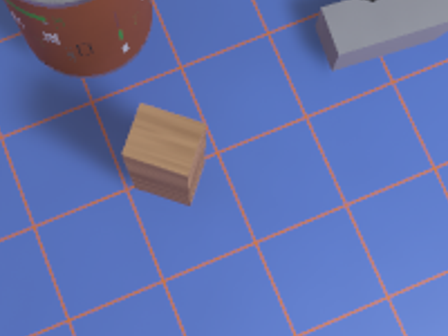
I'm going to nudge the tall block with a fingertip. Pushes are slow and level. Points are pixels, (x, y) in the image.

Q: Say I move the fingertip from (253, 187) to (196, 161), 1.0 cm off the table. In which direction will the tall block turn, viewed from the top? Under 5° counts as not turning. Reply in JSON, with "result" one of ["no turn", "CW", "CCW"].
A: {"result": "CCW"}
